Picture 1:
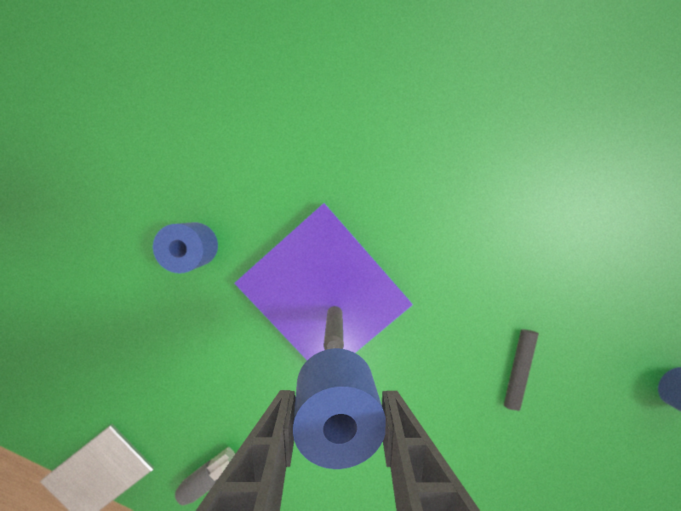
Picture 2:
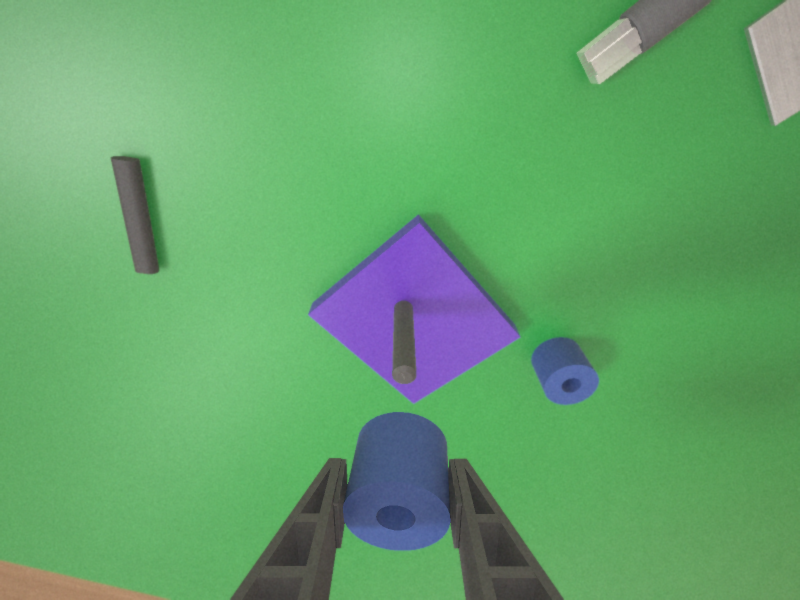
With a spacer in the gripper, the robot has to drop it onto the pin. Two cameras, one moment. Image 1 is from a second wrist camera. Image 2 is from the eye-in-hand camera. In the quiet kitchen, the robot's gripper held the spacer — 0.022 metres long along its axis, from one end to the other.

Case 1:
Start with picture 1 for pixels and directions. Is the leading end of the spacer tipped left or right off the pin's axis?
left
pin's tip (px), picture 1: (333, 346)
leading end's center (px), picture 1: (335, 383)
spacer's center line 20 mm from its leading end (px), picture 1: (339, 424)
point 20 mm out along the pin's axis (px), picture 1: (332, 369)
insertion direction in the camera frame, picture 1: [-0.01, -0.14, 0.99]
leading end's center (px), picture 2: (402, 445)
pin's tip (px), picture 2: (404, 377)
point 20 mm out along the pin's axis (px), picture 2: (405, 423)
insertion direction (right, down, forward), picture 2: [0.00, -0.51, 0.86]
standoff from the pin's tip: 28 mm
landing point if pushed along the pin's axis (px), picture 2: (401, 376)
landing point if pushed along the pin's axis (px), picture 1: (335, 348)
